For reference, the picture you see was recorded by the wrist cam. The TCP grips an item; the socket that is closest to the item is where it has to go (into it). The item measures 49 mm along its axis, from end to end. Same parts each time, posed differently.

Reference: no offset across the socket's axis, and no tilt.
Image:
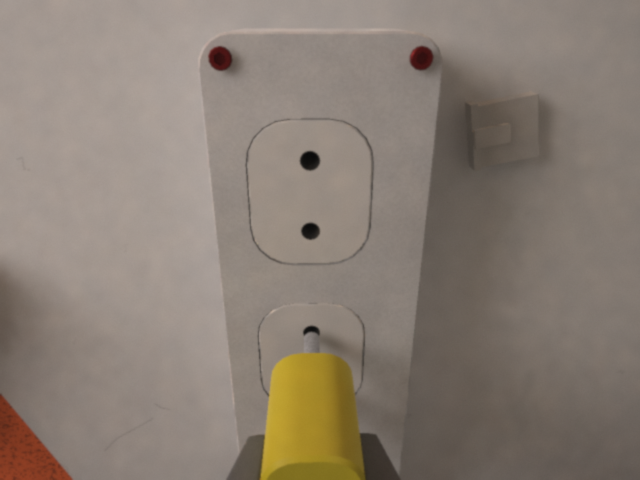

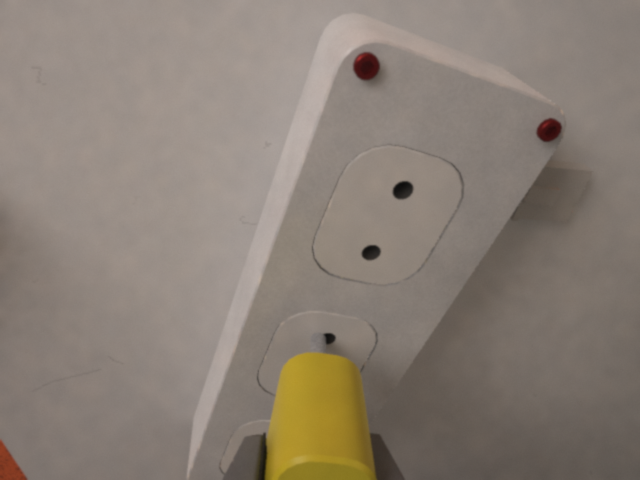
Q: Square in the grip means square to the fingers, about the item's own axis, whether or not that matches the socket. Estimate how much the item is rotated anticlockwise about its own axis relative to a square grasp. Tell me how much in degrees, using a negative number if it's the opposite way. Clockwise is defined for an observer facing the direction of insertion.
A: -11

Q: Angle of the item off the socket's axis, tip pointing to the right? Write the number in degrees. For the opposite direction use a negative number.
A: 4

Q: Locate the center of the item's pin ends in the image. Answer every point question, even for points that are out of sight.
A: (311, 363)

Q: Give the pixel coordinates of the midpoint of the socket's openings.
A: (316, 360)

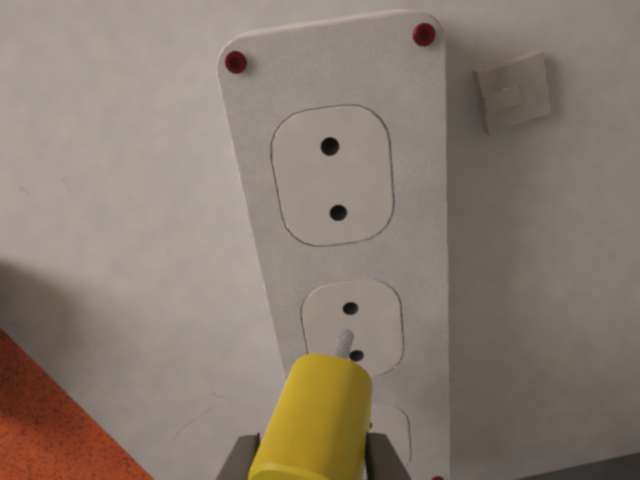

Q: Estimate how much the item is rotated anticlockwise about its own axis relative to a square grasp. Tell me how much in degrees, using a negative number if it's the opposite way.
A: 1

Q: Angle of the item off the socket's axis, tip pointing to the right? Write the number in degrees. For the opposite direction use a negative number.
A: 16

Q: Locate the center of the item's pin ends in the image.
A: (346, 358)

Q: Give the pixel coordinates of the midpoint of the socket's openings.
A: (353, 332)

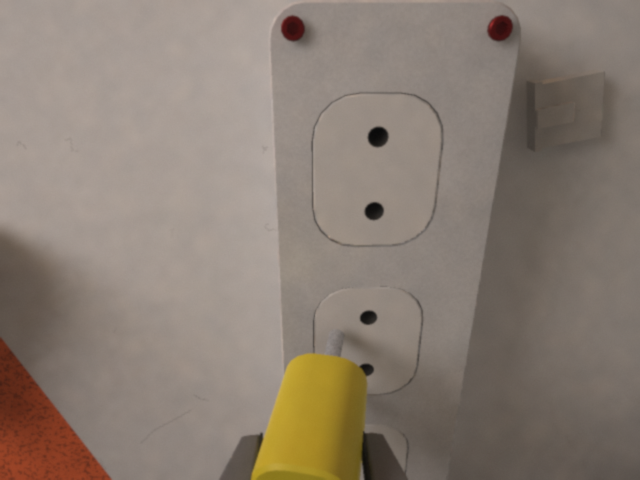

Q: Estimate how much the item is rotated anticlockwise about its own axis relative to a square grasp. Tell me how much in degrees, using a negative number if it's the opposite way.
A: 0

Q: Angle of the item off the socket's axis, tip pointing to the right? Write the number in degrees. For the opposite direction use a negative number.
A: 12

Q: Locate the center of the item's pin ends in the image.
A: (336, 358)

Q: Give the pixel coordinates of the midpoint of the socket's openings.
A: (367, 344)

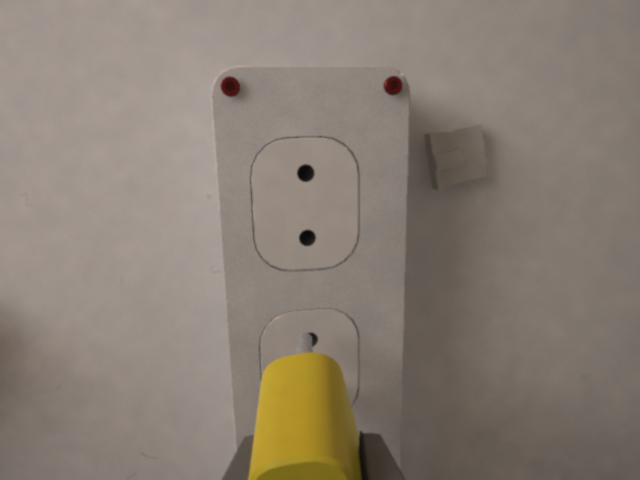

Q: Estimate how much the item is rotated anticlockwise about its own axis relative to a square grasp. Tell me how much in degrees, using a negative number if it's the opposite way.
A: 13

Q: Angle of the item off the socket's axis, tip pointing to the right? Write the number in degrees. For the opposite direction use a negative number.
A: 10

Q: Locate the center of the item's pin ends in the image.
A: (312, 363)

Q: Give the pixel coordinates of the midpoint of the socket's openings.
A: (310, 367)
